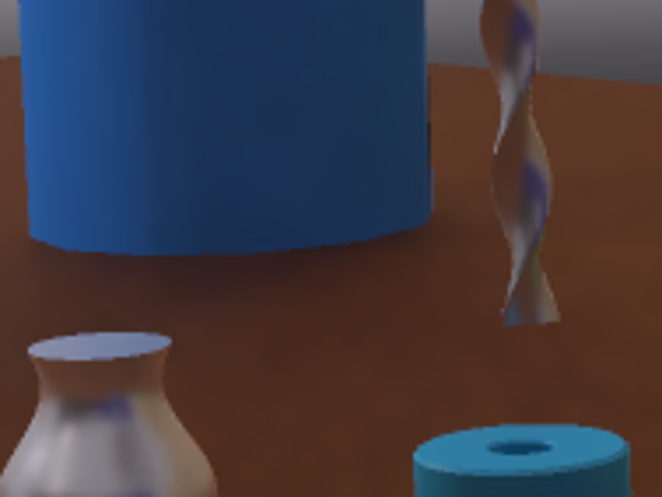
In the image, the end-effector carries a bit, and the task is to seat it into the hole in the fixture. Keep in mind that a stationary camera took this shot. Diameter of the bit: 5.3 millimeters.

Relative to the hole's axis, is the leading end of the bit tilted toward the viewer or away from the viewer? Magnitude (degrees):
1° toward
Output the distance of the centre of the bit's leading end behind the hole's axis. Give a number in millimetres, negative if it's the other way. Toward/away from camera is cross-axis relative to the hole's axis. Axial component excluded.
+6.4
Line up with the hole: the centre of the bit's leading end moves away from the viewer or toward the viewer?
Toward
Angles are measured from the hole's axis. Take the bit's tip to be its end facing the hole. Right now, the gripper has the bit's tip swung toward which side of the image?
Right
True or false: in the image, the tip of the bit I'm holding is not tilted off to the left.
True
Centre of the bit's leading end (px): [530, 322]
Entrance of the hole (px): [521, 446]
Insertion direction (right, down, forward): [0.04, 1.00, 0.08]
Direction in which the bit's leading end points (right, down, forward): [0.07, 1.00, 0.06]
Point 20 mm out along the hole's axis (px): [512, 210]
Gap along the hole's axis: 9.3 mm
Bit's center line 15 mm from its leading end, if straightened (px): [523, 148]
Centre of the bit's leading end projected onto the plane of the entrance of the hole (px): [534, 429]
